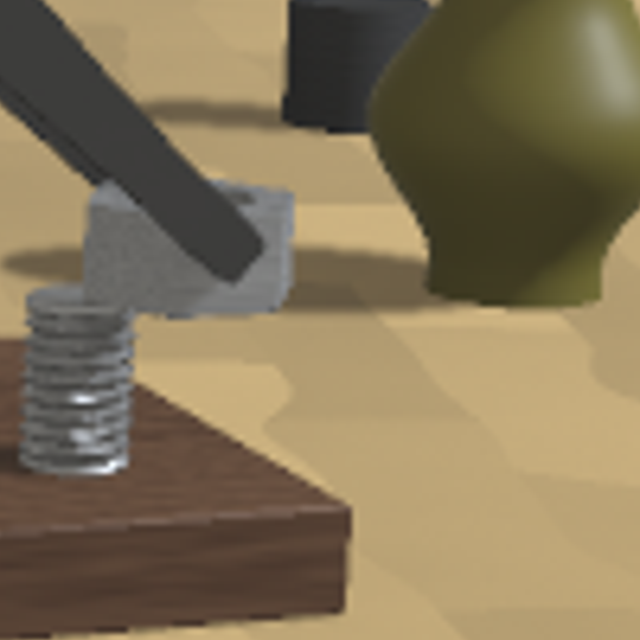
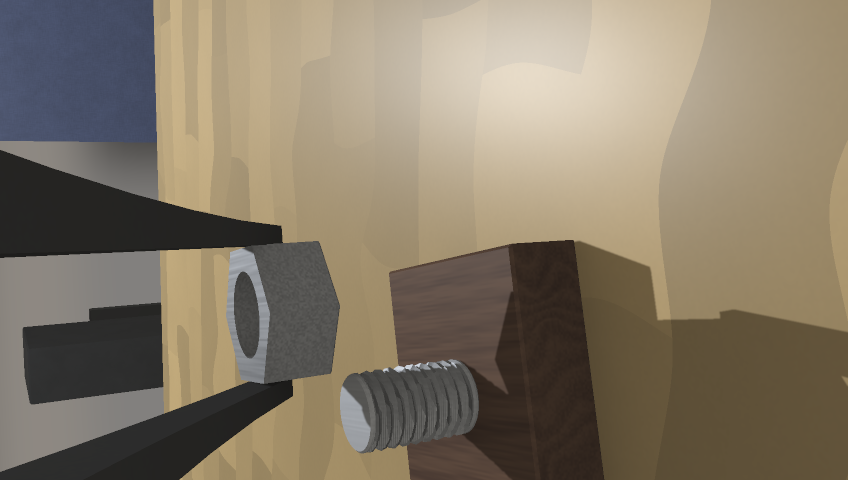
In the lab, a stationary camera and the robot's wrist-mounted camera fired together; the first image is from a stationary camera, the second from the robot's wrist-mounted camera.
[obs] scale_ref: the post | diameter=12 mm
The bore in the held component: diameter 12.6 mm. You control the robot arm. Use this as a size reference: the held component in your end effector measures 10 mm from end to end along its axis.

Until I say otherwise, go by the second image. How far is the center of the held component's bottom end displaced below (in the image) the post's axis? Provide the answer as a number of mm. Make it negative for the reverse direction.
-16.2
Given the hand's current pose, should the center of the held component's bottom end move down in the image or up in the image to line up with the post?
down
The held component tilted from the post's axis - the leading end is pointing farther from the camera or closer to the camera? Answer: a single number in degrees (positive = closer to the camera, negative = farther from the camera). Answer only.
0
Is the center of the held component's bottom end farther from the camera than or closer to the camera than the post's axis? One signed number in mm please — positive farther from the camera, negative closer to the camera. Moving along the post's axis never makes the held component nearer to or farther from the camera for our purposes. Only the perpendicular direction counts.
3.5
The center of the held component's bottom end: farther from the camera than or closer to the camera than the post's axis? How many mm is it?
3.5 mm farther
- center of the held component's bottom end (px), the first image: (186, 296)
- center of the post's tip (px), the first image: (81, 296)
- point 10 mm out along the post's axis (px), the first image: (85, 202)
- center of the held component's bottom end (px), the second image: (312, 307)
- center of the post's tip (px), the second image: (354, 413)
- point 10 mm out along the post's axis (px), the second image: (289, 424)
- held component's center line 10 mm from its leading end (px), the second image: (247, 314)
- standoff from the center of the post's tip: 3.4 mm
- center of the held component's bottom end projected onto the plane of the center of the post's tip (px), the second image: (333, 305)
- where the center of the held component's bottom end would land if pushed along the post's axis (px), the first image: (184, 329)
